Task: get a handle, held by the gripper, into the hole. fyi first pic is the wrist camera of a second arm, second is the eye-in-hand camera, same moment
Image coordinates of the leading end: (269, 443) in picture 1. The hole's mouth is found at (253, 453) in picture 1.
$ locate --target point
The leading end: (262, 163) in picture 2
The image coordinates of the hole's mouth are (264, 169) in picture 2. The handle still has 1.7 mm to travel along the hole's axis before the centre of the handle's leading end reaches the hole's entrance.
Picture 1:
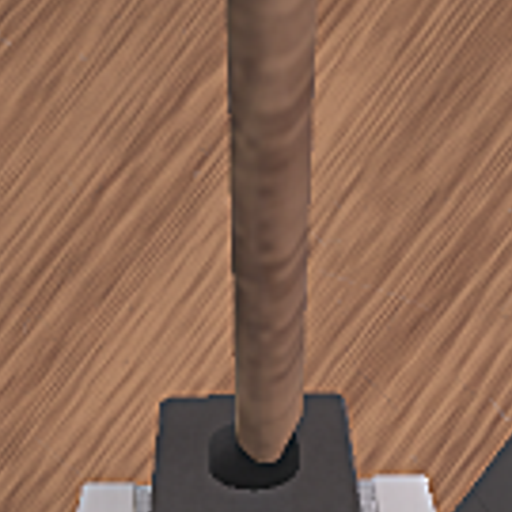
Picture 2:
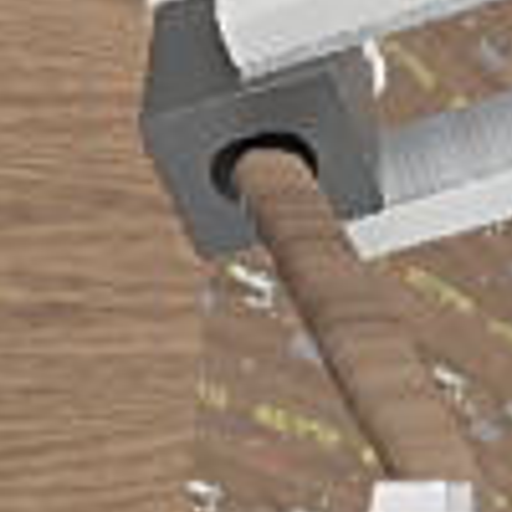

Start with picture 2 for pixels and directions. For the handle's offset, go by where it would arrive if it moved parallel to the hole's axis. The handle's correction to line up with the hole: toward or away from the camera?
Away

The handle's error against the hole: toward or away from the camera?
Toward

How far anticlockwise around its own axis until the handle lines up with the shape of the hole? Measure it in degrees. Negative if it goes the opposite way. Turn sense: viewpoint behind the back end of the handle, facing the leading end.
23

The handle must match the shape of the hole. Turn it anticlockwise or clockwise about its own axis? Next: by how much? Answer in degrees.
23° anticlockwise

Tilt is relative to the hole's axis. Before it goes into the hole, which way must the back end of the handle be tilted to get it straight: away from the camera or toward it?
The back end must be tilted 6° away from the camera.

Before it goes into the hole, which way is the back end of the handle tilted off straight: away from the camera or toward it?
The back end is tilted 6° toward the camera.
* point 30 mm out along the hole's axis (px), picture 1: (248, 226)
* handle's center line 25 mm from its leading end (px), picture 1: (270, 289)
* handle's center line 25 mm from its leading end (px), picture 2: (308, 246)
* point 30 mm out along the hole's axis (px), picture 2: (261, 293)
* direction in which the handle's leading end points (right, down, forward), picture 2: [-0.37, -0.51, 0.77]
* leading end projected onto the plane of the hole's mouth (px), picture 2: (263, 156)
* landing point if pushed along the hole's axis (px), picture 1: (269, 455)
